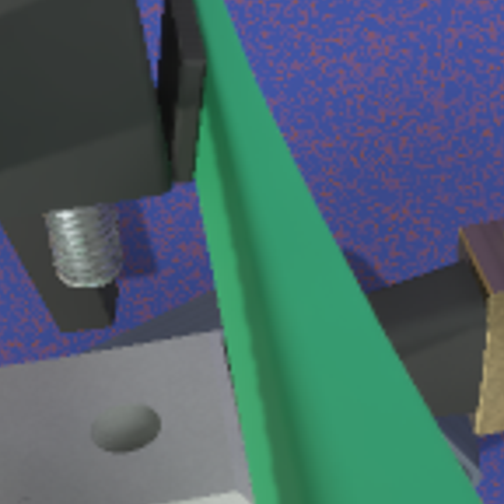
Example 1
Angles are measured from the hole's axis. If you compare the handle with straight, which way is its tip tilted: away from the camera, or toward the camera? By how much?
Away from the camera, 4.2 degrees
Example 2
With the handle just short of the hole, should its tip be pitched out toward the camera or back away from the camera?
Out toward the camera
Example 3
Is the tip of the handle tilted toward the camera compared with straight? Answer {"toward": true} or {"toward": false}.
{"toward": false}
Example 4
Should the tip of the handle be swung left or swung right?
It should be swung right.
